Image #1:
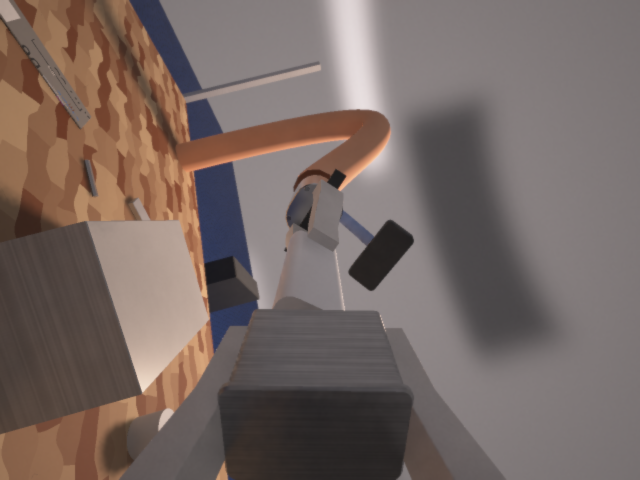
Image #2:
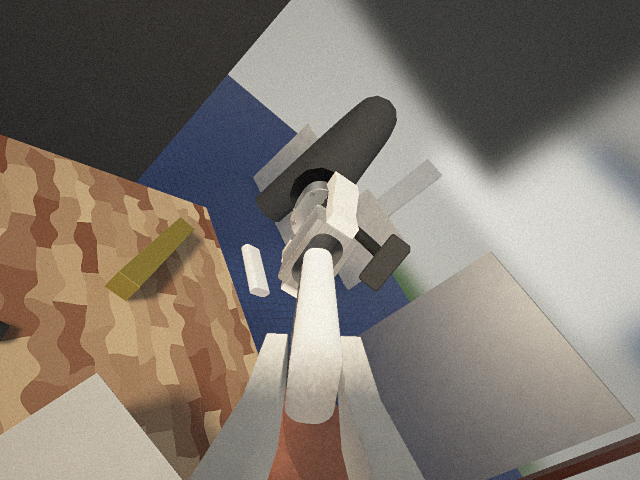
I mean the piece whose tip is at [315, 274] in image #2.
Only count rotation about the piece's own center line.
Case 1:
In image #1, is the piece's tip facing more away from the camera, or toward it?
Toward

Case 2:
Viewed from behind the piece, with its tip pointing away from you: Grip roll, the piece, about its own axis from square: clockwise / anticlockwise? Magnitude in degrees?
Clockwise, 4 degrees

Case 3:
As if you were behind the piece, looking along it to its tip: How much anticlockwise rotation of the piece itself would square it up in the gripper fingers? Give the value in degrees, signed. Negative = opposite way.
+4

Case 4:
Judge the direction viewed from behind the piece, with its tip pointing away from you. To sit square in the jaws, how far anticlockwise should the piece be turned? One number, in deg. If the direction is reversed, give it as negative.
+4
